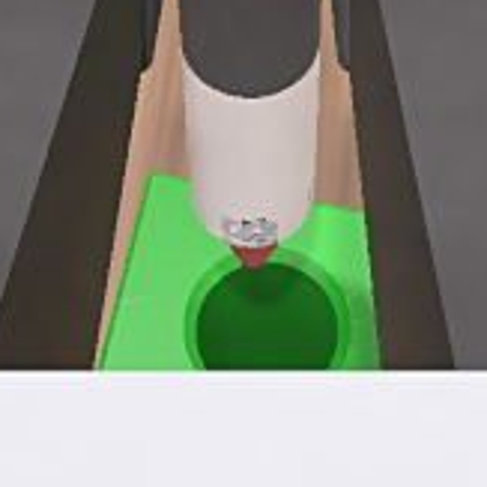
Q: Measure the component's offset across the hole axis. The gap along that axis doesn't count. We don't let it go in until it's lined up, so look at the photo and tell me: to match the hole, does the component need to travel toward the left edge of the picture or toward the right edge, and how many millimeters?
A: Toward the right edge, 1.5 mm

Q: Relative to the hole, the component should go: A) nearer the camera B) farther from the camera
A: A

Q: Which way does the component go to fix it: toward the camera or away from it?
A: Toward the camera, 3.8 mm.
